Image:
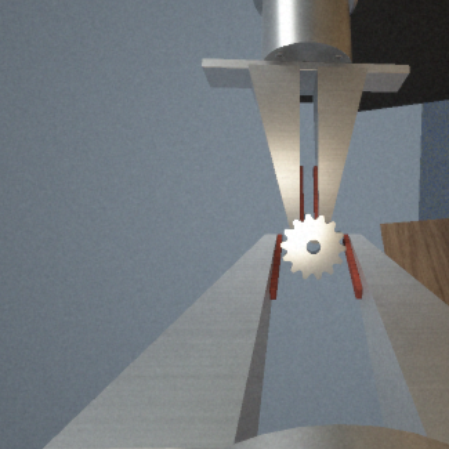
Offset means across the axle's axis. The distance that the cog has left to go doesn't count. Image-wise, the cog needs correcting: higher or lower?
Higher
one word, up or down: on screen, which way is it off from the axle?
down
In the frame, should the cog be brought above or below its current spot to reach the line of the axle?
Above
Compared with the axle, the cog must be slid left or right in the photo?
Right
